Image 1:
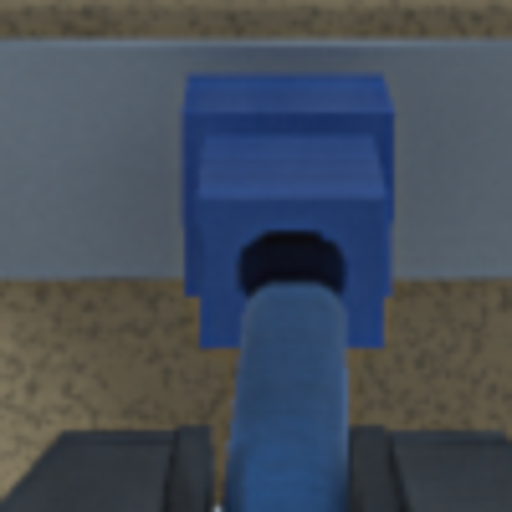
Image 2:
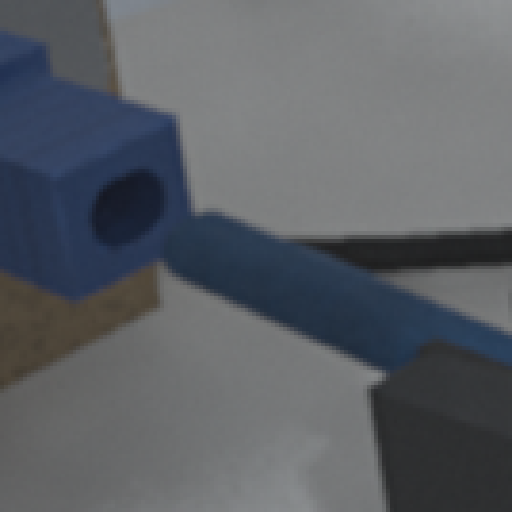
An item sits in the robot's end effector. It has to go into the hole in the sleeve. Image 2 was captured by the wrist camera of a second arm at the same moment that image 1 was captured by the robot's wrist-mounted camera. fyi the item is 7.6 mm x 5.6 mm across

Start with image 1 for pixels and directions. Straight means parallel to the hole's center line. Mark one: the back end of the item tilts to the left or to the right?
left
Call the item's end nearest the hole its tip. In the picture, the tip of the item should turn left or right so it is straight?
left
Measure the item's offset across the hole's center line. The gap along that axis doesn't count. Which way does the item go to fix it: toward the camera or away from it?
Toward the camera, 1.1 mm.
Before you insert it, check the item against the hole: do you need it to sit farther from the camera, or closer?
Closer
